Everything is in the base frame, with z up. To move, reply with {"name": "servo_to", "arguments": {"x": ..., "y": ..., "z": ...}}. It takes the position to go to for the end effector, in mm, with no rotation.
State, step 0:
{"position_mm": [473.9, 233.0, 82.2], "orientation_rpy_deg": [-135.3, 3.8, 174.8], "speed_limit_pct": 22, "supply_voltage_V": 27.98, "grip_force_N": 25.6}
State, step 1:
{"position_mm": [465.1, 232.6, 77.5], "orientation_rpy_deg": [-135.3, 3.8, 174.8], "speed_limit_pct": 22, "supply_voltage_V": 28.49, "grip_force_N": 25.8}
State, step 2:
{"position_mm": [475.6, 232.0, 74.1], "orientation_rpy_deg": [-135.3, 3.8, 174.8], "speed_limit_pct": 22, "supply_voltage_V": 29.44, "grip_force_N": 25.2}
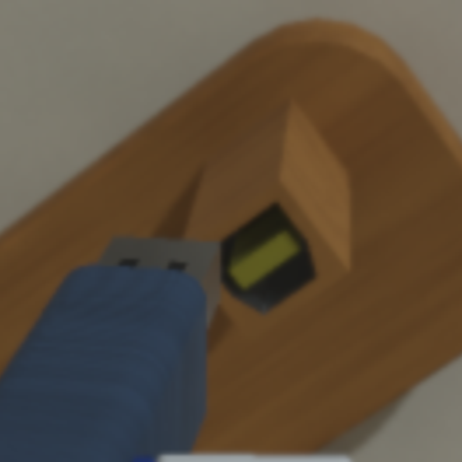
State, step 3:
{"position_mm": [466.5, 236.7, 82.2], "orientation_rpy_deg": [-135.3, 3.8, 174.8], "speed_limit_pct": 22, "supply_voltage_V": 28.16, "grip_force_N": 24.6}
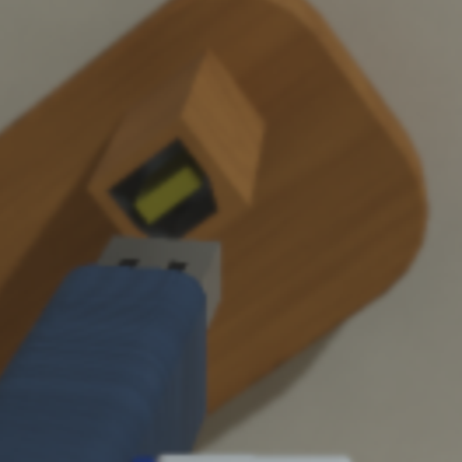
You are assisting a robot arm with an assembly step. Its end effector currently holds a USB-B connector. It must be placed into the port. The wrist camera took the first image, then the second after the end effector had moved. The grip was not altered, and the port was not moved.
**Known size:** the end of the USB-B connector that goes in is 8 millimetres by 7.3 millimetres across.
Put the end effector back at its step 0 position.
{"name": "servo_to", "arguments": {"x": 473.9, "y": 233.0, "z": 82.2}}

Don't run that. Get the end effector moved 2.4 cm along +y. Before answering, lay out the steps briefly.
Now at [466.5, 236.7, 82.2]
Move by [0.0, 24.0, 0.0]
x: 466.5 + 0.0 = 466.5
y: 236.7 + 24.0 = 260.7
z: 82.2 + 0.0 = 82.2
Answer: {"name": "servo_to", "arguments": {"x": 466.5, "y": 260.7, "z": 82.2}}
